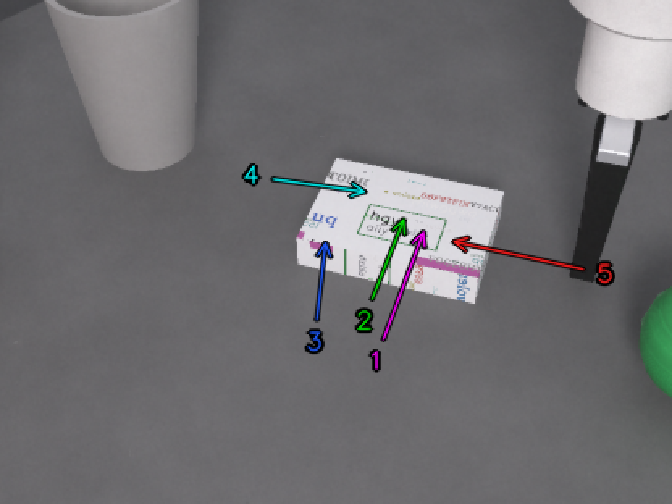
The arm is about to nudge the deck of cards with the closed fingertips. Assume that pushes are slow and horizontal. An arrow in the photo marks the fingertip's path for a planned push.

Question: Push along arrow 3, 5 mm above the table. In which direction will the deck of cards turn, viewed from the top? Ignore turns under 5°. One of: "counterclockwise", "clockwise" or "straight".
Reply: clockwise

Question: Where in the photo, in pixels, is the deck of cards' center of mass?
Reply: (402, 227)

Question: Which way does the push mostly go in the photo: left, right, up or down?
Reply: up
